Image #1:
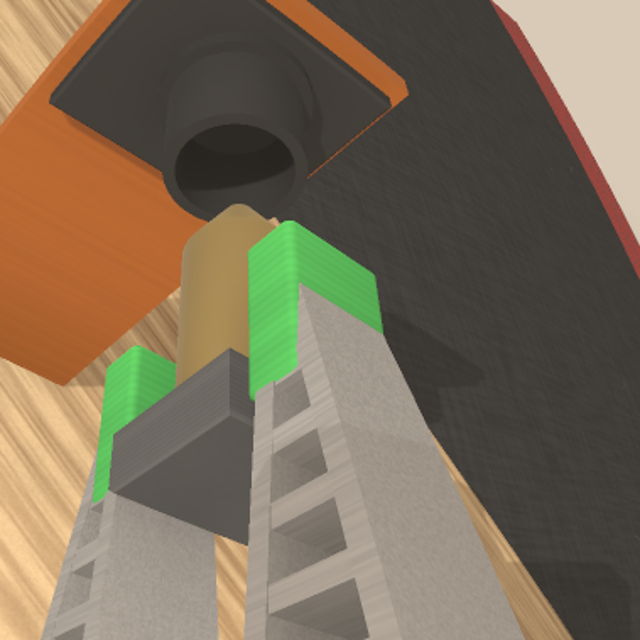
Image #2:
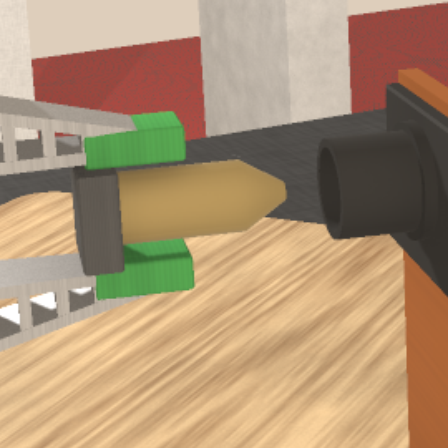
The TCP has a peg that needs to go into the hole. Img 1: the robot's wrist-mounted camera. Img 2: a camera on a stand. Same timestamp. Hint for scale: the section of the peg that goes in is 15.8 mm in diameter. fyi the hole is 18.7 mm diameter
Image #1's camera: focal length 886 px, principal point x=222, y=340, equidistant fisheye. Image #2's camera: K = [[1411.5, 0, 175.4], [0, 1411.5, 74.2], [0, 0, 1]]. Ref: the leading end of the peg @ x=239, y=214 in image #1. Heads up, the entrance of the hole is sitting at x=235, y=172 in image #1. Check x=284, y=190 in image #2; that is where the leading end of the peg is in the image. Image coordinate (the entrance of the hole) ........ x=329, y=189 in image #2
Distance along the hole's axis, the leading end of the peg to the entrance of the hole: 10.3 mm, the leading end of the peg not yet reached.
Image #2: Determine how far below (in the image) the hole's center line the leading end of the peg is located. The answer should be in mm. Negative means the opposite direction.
-1
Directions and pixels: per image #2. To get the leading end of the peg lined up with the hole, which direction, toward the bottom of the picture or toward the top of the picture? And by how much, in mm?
1 mm down
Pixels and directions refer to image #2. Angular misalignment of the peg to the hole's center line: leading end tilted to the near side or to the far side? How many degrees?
0 degrees
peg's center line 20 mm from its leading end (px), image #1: x=239, y=317
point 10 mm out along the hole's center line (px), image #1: x=235, y=215
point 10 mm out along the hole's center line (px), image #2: x=285, y=193
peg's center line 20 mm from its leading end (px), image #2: x=194, y=200
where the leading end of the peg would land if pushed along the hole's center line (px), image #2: x=329, y=186
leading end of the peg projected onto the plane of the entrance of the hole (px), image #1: x=238, y=170
